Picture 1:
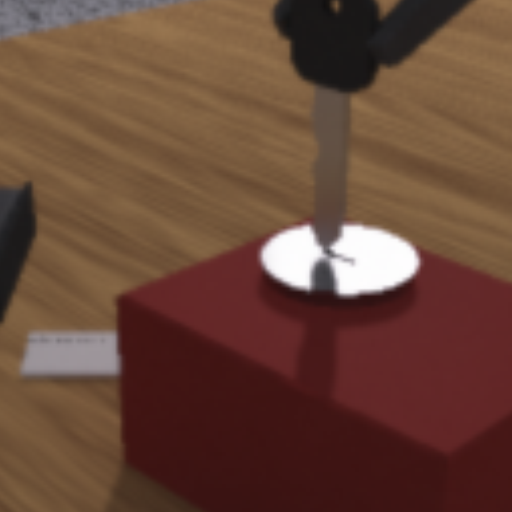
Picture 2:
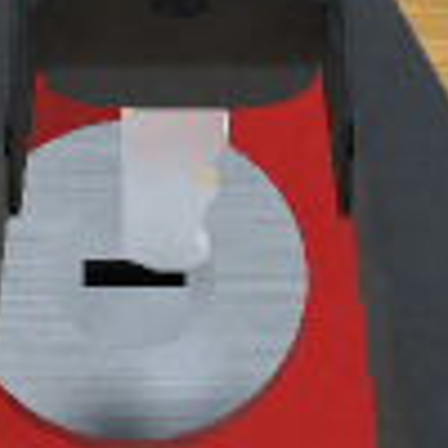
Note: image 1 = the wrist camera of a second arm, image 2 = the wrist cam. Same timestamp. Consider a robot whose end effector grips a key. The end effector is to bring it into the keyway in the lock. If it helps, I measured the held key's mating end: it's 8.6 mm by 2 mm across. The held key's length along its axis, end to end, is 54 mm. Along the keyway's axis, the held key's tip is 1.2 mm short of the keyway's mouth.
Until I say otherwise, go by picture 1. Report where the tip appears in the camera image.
(324, 247)
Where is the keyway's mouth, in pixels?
(339, 257)
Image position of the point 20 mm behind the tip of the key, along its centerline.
(328, 154)
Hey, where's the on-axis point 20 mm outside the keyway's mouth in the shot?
(343, 164)
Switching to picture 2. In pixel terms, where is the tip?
(172, 260)
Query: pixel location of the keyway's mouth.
(134, 274)
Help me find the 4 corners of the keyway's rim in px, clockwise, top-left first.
(83, 260), (185, 260), (185, 287), (82, 288)
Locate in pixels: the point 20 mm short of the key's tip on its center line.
(175, 167)
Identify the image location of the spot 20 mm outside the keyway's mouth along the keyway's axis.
(129, 176)
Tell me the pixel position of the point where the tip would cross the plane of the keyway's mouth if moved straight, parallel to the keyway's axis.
(172, 265)
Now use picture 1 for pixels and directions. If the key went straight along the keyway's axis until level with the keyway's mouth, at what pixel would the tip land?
(324, 253)
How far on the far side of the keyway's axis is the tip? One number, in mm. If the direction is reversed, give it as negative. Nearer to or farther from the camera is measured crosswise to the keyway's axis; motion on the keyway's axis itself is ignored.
2
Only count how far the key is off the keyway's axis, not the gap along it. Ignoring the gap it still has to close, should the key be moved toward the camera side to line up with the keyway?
Yes
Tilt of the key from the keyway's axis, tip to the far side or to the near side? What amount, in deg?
near side, 2 deg
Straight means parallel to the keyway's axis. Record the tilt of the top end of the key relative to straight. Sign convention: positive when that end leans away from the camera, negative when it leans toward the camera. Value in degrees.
2°
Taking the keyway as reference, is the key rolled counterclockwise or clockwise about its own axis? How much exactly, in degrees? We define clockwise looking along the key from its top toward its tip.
0 deg
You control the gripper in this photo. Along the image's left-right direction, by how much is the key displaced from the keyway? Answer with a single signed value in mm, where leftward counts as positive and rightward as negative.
+3 mm
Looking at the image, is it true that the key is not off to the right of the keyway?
Yes
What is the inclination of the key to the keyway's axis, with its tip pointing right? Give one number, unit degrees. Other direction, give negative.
0
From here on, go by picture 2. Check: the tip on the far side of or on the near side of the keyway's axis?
far side
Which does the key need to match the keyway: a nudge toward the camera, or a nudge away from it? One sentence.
It needs a nudge toward the camera.
